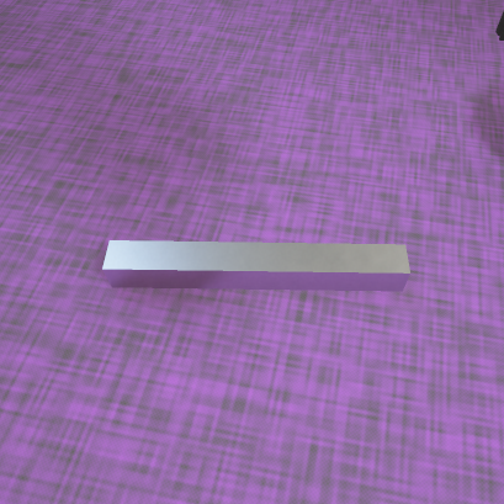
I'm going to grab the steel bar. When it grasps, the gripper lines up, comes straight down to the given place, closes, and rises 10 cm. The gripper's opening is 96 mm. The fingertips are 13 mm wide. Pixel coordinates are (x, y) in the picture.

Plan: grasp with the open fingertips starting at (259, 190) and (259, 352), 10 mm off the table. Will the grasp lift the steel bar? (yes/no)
yes
